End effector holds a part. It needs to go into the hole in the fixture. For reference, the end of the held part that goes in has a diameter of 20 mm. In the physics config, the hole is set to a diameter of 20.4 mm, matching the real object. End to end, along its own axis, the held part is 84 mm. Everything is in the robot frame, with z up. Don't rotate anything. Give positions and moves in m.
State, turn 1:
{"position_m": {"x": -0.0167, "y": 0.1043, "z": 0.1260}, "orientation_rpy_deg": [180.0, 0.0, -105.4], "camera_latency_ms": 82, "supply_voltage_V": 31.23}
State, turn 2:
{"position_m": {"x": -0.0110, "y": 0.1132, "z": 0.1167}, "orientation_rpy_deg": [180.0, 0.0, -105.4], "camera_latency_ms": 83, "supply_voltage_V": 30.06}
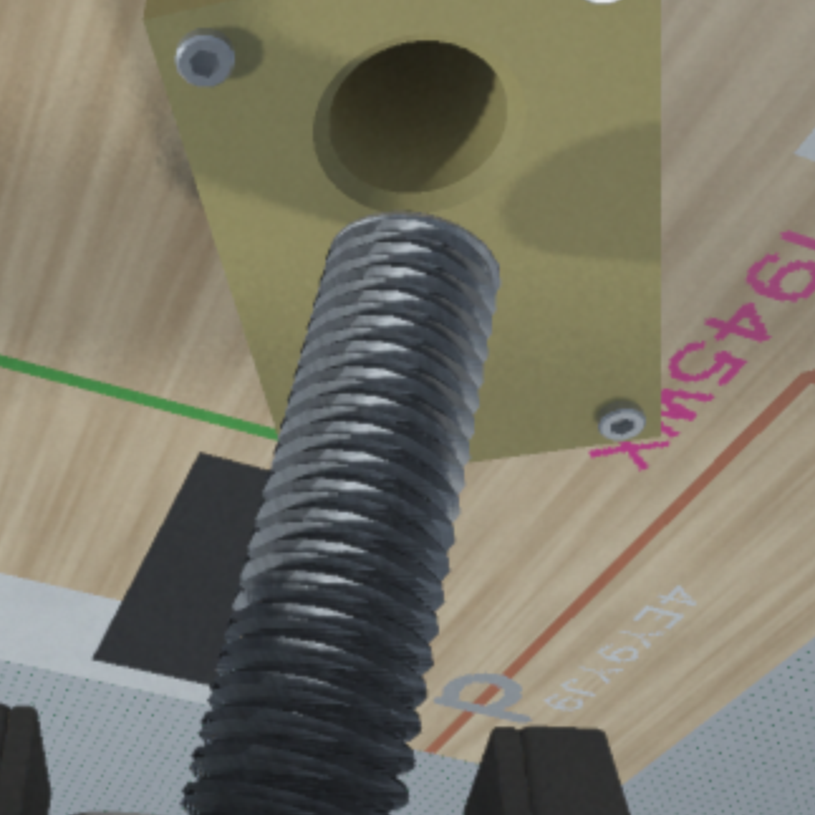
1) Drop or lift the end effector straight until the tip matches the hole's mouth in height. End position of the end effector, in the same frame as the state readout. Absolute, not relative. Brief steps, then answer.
Now at {"x": -0.0110, "y": 0.1132, "z": 0.1167}
Move by {"x": 0.0000, "y": 0.0000, "z": -0.0127}
x: -0.0110 + 0.0000 = -0.0110
y: 0.1132 + 0.0000 = 0.1132
z: 0.1167 - 0.0127 = 0.1040
=> {"x": -0.0110, "y": 0.1132, "z": 0.1040}
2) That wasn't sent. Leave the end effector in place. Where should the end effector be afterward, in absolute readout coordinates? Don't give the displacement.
{"x": -0.0110, "y": 0.1132, "z": 0.1167}
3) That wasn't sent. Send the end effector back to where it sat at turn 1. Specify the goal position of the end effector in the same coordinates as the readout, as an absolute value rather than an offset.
{"x": -0.0167, "y": 0.1043, "z": 0.1260}
